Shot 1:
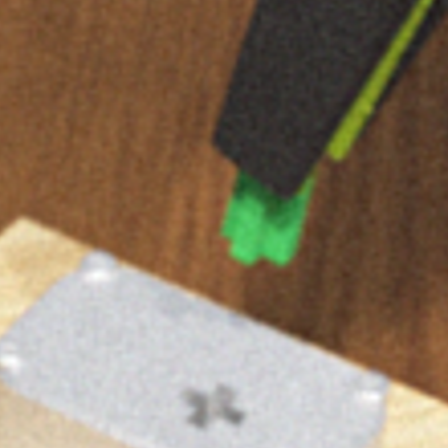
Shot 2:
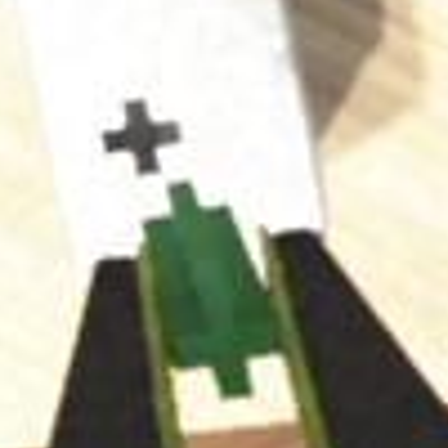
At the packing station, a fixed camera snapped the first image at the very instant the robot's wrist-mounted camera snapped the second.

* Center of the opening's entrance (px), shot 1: (212, 406)
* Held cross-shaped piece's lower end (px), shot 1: (256, 247)
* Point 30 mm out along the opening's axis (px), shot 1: (227, 269)
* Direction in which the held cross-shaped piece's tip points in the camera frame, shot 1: [-0.19, 0.77, 0.61]
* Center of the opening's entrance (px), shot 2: (141, 137)
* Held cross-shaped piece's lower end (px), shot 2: (185, 221)
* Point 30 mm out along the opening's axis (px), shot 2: (133, 210)
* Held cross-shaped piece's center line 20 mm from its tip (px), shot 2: (209, 294)
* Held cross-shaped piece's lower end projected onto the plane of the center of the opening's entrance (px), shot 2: (186, 142)
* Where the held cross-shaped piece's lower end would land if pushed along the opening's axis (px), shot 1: (239, 390)
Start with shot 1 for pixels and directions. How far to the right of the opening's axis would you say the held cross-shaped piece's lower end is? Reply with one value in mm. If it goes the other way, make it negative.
4
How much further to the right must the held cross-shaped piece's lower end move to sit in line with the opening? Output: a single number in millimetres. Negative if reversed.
-4
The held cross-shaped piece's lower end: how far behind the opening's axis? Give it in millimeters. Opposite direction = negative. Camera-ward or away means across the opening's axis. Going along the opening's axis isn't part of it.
5
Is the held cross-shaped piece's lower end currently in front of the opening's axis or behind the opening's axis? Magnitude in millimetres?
5 mm behind
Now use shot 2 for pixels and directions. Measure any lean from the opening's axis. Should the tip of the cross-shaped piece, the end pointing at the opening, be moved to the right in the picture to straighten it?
Yes
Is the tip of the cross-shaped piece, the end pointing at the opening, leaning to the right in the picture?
No
